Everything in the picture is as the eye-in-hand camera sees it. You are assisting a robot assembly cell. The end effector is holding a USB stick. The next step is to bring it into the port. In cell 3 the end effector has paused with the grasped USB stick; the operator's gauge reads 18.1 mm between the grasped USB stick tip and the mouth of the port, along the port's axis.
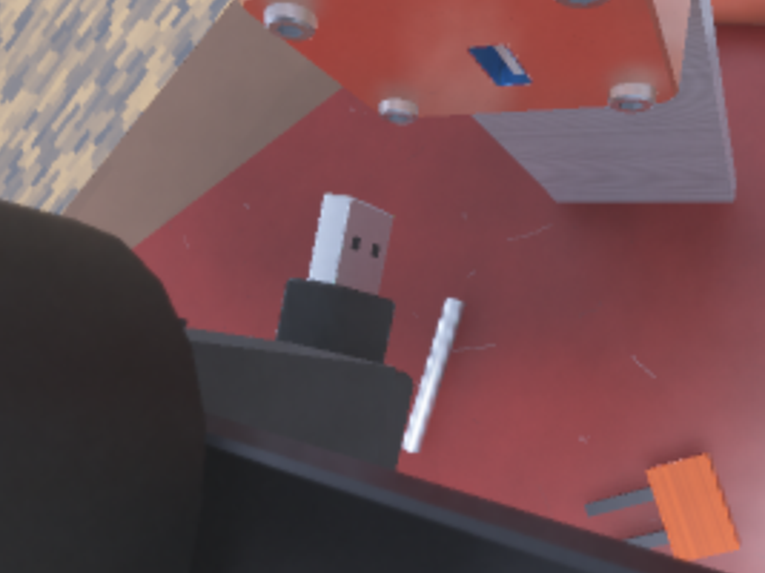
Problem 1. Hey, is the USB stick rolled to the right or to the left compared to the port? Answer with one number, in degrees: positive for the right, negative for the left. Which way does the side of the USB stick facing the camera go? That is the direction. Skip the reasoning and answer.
-4
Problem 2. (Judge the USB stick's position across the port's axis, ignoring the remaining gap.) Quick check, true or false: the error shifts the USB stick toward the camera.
False
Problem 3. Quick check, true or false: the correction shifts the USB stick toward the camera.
True
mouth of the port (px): (501, 66)
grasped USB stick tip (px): (360, 204)
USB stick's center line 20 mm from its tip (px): (333, 344)
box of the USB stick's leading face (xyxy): [323, 192, 394, 216]
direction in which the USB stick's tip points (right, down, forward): [0.20, -0.97, -0.12]
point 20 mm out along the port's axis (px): (482, 221)
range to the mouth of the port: 11.3 cm
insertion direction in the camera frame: [0.11, -0.99, -0.06]
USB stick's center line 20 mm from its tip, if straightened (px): (345, 346)
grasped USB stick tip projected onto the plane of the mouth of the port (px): (374, 73)
